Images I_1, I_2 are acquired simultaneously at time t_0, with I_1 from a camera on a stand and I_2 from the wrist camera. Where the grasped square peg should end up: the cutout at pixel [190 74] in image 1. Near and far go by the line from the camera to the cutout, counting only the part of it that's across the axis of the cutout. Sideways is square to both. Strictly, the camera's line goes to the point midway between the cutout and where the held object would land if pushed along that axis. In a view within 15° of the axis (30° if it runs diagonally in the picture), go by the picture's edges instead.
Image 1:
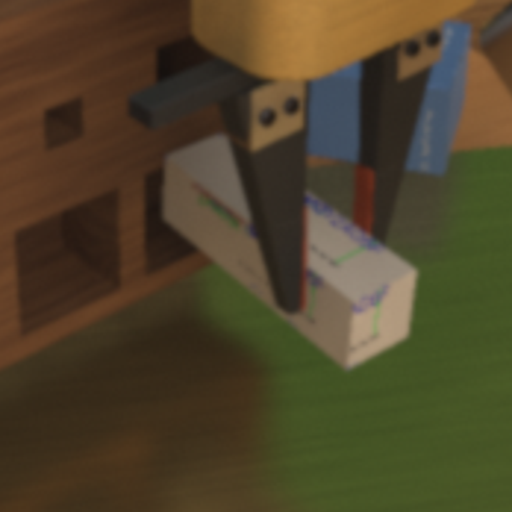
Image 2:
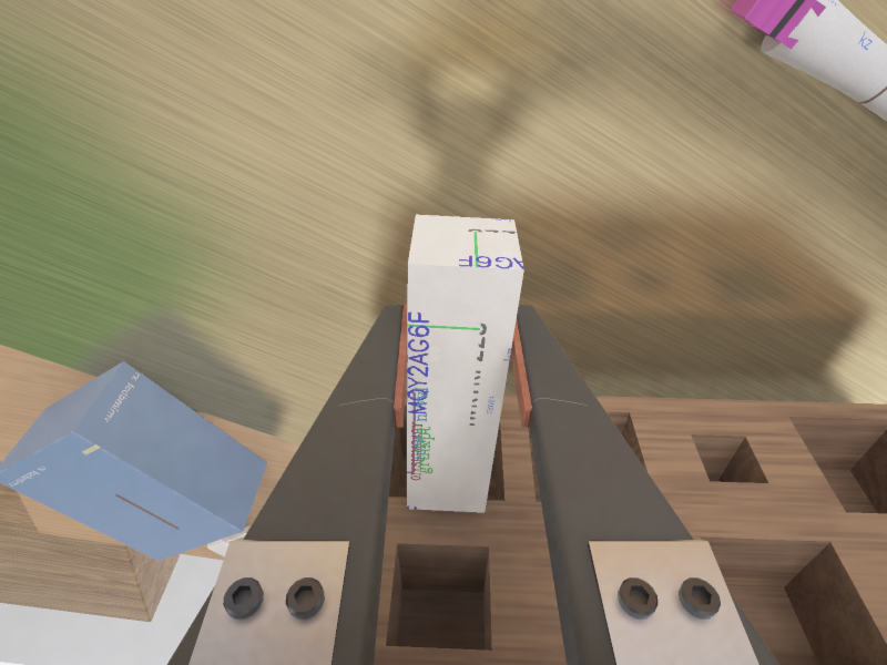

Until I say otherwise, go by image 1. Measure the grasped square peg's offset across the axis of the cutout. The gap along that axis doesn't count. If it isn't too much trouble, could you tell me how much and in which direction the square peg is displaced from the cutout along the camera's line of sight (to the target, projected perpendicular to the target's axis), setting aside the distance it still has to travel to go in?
22 mm away from the camera
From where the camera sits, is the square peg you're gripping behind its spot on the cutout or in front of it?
Behind
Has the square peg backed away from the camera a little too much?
Yes
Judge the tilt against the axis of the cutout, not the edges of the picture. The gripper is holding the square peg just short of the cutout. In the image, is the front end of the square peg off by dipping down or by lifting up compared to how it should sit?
up
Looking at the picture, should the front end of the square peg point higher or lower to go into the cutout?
lower
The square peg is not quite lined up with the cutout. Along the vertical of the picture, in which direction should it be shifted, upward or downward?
Upward
